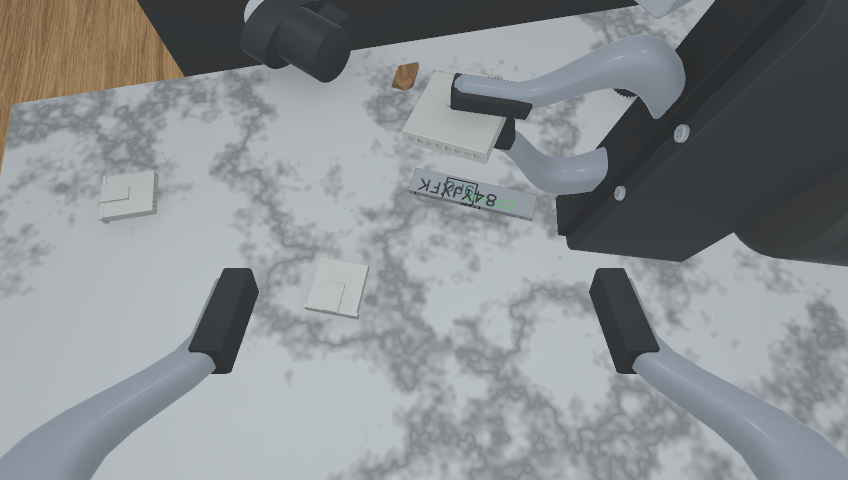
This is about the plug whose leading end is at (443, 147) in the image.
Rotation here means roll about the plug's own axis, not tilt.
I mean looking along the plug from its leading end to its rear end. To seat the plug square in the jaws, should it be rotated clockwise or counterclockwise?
Clockwise
